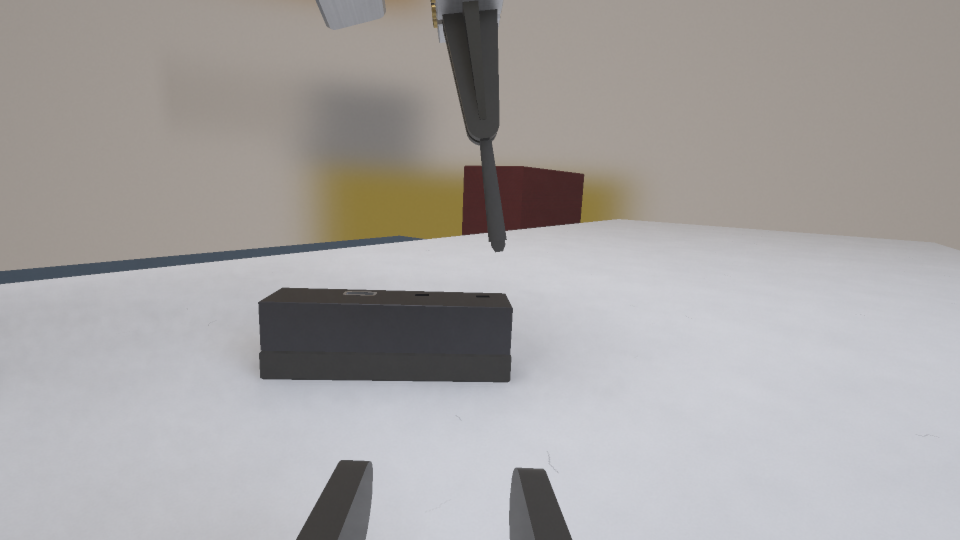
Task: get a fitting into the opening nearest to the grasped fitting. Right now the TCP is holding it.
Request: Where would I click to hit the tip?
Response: (499, 251)
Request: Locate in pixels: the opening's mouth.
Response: (482, 296)
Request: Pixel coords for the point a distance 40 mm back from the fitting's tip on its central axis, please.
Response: (488, 163)
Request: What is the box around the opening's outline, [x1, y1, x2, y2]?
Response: [475, 295, 489, 297]
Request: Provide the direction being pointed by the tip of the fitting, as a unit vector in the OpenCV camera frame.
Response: [0.12, 0.99, 0.04]
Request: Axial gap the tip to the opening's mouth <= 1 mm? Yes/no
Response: no
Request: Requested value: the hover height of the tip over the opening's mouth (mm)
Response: 22.3 mm
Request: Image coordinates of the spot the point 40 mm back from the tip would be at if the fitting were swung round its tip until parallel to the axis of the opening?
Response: (503, 161)
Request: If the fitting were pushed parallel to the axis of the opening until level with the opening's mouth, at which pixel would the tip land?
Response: (496, 299)
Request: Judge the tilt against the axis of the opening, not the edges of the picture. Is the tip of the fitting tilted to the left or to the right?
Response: The tip is tilted to the right.
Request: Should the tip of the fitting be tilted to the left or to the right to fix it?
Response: The tip should be tilted to the left.
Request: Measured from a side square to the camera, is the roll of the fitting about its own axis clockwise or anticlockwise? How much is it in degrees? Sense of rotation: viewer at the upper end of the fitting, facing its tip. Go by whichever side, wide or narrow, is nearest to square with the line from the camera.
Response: Unclear from this view: probably between 5 deg clockwise and 29 deg anticlockwise. I'd look again from closer, or from another side.
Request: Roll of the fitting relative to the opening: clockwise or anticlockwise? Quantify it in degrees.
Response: Can't tell exactly from this view: probably between 12 deg clockwise and 22 deg anticlockwise. I'd look again from closer, or from another side.
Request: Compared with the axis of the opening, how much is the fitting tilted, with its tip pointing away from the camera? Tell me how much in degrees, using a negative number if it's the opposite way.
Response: -8
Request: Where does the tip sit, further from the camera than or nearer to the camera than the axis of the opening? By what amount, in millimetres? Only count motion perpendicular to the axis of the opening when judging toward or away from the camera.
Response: nearer, 4.8 mm
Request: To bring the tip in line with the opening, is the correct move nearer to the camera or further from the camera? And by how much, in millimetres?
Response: further, 4.8 mm
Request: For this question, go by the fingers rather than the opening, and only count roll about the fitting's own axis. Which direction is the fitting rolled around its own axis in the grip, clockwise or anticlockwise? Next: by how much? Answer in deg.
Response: Unclear from this view: somewhere between 16 deg clockwise and 19 deg anticlockwise. I'd look again from closer, or from another side.
